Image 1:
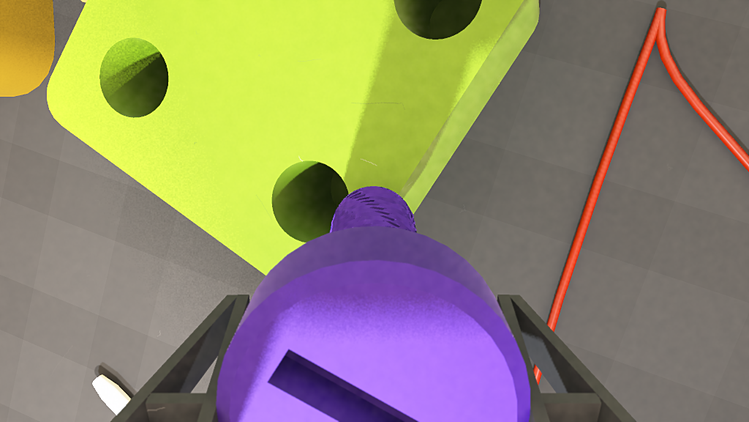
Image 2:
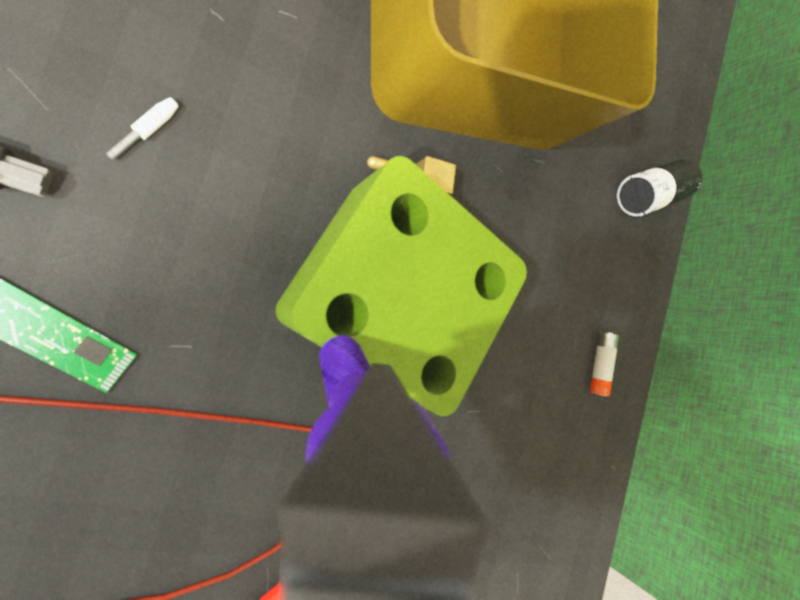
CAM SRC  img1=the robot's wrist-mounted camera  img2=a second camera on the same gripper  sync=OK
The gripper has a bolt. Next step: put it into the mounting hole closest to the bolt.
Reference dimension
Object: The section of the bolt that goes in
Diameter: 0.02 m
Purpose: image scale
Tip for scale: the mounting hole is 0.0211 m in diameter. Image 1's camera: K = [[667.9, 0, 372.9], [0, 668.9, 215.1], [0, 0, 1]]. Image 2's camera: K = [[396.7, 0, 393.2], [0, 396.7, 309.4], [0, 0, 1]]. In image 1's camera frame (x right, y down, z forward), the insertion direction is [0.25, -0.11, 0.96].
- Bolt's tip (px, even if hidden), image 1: (373, 224)
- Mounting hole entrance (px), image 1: (310, 202)
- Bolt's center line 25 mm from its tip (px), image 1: (373, 257)
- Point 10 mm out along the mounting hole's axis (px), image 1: (295, 206)
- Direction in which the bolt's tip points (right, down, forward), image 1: [0.00, -0.26, 0.97]
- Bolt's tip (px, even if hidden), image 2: (340, 354)
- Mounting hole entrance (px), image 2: (347, 315)
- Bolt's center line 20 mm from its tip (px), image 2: (347, 374)
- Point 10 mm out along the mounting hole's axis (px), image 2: (354, 316)
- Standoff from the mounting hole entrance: 4 mm
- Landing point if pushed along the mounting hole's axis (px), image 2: (338, 353)
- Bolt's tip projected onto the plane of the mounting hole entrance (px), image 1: (377, 222)
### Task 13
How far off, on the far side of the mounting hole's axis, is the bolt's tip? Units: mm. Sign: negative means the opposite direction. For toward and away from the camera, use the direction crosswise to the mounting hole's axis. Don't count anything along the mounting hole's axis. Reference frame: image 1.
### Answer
-15
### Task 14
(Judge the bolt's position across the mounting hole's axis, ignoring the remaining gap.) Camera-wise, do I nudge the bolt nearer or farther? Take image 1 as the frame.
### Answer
farther
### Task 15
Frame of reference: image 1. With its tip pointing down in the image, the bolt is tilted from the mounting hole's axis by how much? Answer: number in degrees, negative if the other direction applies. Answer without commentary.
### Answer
-13
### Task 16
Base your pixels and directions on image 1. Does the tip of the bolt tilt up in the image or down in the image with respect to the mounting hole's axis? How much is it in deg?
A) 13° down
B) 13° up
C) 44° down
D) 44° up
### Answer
B
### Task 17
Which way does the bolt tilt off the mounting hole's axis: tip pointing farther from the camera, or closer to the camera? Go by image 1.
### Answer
Farther
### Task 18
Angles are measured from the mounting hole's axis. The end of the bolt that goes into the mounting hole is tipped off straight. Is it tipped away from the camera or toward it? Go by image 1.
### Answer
away
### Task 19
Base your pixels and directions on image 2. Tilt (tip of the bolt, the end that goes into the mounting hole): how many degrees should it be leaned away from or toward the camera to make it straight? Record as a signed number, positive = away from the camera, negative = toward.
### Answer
-3°
